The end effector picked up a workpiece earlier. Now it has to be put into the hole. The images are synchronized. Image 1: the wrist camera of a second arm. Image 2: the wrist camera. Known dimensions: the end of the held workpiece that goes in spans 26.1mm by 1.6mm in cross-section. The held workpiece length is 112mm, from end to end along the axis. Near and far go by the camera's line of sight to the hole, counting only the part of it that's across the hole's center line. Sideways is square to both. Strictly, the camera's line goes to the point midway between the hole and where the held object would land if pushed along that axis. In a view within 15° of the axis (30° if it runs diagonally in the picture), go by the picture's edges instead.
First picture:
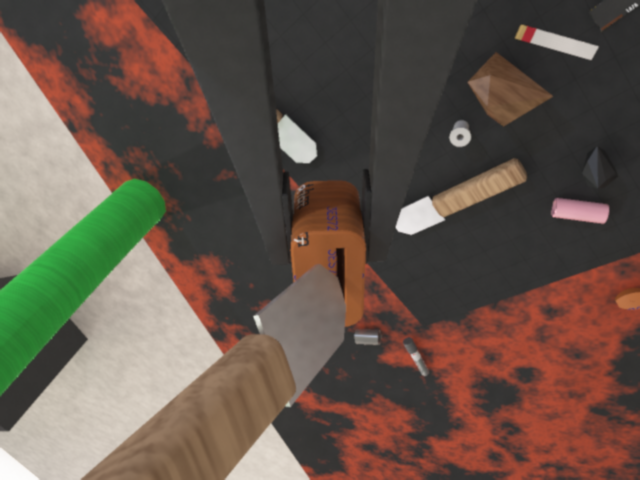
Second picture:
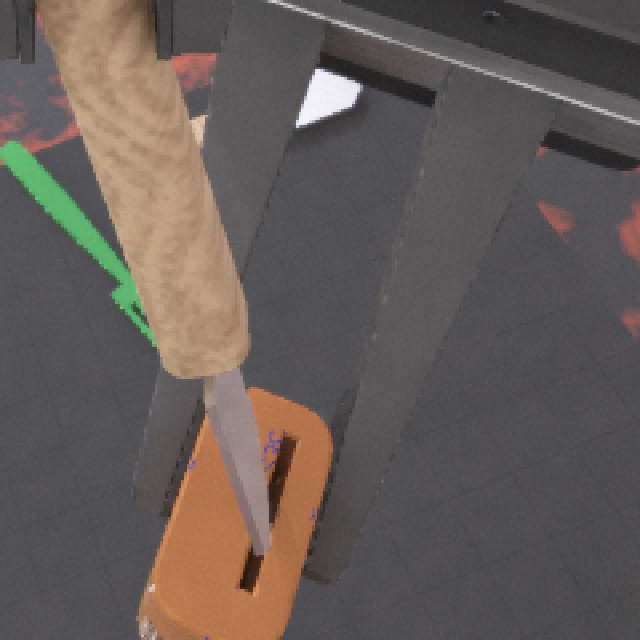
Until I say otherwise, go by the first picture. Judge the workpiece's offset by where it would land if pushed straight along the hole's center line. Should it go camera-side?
Yes.

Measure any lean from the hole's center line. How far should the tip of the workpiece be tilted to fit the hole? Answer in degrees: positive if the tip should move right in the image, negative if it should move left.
-26°

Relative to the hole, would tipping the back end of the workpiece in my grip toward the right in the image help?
Yes

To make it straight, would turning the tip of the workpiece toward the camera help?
Yes

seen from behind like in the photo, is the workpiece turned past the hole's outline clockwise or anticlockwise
anticlockwise

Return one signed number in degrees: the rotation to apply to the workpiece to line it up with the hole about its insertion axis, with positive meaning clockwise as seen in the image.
20
